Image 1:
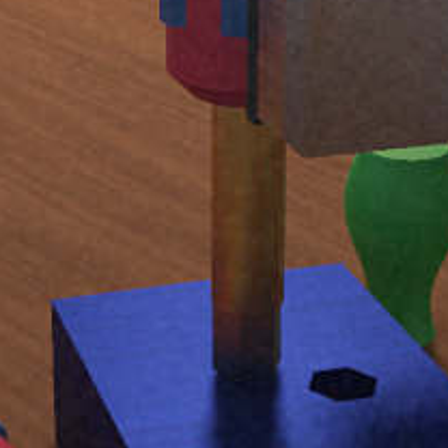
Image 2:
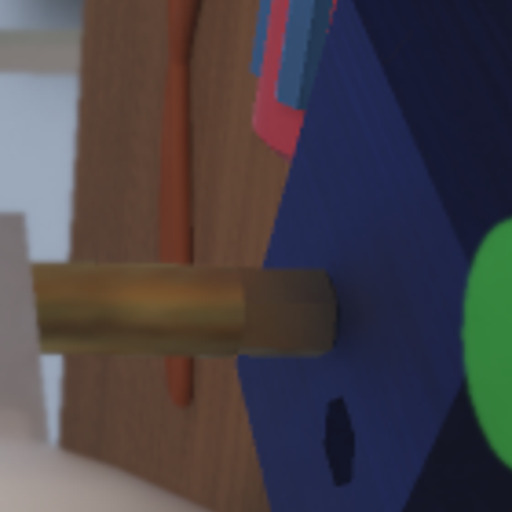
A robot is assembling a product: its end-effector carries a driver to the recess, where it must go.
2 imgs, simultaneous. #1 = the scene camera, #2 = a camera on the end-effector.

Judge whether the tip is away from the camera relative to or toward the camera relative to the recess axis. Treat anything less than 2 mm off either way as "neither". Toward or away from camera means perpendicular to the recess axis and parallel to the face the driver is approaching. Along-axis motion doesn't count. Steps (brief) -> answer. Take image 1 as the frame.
Image 1: tip at (246, 368), recess at (343, 384)
Image 2: tip at (326, 313), recess at (339, 441)
Let g be the gap along the axis, d the offset away from image 1's camera, and s the offset to the right in image 1
s ≈ -12.7 mm
In image 1 it looks 1.4 mm out along the axis: 0.88 g + 0.48 d + 0.02 s = 1.4
In image 2 it looks 0.4 mm out along the axis: 0.95 g - 0.3 d - 0.08 s = 0.4
Solving: g = 0.3 mm, d = 2.9 mm
Final answer: away
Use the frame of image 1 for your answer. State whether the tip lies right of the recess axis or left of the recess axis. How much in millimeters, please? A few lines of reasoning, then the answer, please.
Tip at (246, 368), recess at (343, 384)
Gap along the axis ≈ 0.3 mm
Pushed straight in, it lands at (246, 369)
Its miss has a component of 96.8 px left
Scale that way ≈ 7.61 px/mm
Offset = 96.8 / 7.61 = 12.7 mm
Final answer: left, 12.7 mm
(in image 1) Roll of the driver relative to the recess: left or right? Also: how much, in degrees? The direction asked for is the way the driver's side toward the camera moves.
0°
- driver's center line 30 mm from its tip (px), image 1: (248, 155)
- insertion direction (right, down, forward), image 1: [0.01, 0.94, 0.35]
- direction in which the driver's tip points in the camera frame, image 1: [0.02, 0.95, 0.32]
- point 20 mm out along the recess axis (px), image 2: (142, 440)
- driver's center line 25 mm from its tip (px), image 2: (87, 308)
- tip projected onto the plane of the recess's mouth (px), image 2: (329, 313)
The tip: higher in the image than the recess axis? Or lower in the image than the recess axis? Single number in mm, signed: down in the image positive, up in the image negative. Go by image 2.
-13.0
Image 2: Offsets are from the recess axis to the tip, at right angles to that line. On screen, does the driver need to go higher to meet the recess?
No
